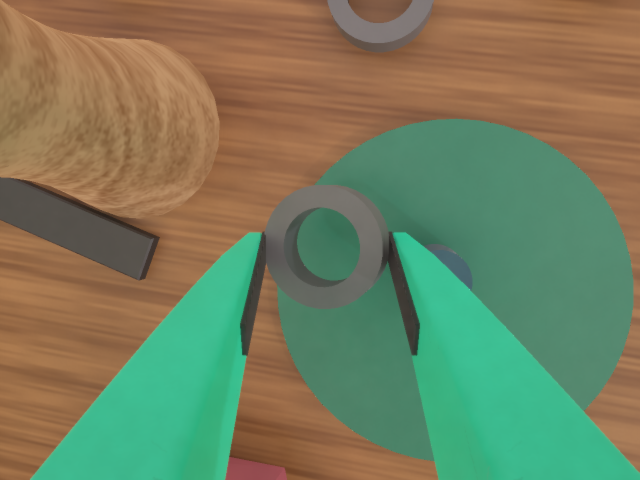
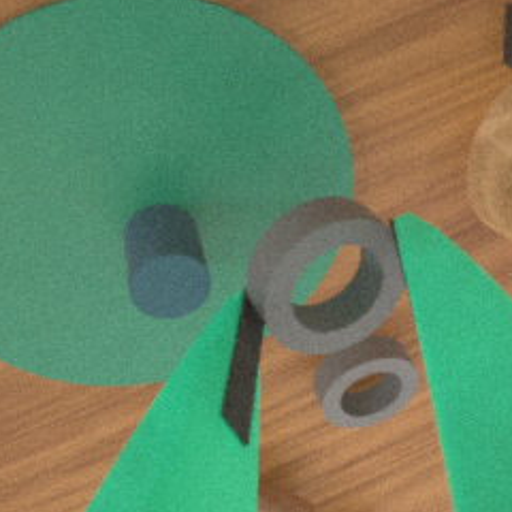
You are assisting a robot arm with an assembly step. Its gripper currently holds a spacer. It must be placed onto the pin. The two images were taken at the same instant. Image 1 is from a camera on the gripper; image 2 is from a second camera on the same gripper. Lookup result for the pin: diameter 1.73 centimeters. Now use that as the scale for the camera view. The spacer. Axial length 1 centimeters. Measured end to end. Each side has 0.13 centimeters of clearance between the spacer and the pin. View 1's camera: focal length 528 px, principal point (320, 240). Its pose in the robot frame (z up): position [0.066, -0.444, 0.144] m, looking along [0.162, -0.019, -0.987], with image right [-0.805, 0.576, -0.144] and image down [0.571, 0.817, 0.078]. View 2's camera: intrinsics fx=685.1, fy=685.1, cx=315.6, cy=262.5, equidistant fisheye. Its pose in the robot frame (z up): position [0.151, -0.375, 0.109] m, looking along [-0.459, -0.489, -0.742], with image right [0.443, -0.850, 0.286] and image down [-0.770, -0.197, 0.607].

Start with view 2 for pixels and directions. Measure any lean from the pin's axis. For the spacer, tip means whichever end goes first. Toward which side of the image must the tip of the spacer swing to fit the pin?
Right
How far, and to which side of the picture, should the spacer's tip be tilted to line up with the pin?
8.6° to the right
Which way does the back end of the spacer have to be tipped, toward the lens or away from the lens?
Away from the lens
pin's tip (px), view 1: (439, 281)
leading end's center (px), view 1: (332, 243)
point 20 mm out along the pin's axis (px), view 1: (446, 295)
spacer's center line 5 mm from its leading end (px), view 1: (326, 245)
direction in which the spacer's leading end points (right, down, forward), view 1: [0.30, -0.10, 0.95]
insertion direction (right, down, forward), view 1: [0.14, -0.08, 0.99]
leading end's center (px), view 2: (317, 264)
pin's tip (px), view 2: (170, 288)
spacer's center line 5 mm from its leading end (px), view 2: (328, 277)
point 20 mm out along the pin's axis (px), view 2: (184, 356)
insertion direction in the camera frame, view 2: [-0.29, -0.61, 0.74]
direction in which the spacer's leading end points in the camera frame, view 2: [-0.41, -0.50, 0.76]
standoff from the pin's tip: 0.5 cm
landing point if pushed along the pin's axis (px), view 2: (310, 248)
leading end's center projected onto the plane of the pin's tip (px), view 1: (334, 241)
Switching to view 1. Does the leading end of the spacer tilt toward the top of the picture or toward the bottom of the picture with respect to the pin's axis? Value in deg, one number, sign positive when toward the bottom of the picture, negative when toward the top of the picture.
-1.2
